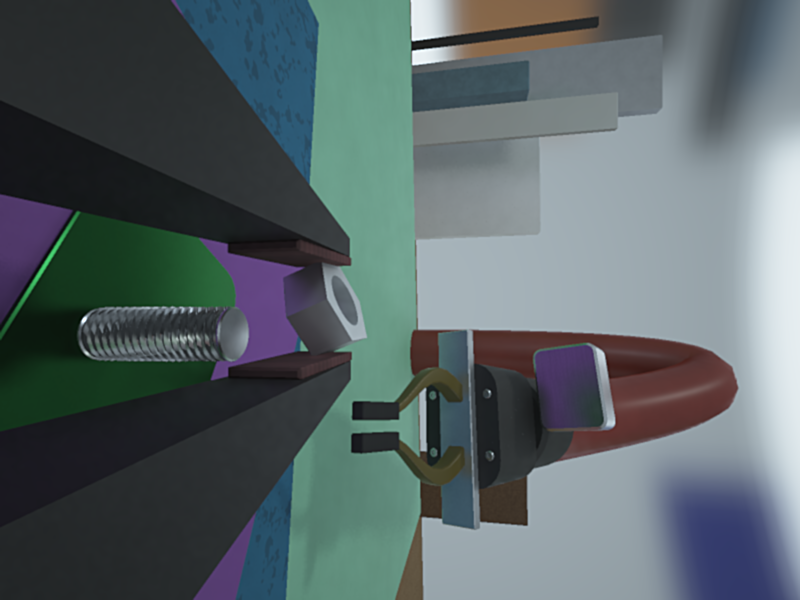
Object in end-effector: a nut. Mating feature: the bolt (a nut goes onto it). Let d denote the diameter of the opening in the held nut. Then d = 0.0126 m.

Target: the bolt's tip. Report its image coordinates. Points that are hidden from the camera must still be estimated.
[234, 333]

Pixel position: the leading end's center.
[307, 316]

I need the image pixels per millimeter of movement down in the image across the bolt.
4.7

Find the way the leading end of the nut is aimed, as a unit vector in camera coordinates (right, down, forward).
[-0.90, 0.38, 0.18]

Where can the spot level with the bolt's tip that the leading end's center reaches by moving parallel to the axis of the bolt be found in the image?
[265, 317]

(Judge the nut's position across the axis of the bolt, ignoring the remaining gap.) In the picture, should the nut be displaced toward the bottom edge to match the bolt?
Yes

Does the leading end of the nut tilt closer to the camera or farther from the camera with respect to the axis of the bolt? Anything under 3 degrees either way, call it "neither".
neither

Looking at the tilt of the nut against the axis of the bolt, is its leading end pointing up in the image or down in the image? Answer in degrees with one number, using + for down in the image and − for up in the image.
21.7

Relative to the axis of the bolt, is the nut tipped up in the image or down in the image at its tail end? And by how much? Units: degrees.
Up, 21.7 degrees

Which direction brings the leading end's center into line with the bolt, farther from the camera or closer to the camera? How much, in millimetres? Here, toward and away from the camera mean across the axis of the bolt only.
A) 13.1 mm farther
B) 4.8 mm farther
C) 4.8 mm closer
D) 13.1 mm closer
D

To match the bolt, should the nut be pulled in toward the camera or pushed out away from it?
Pulled in
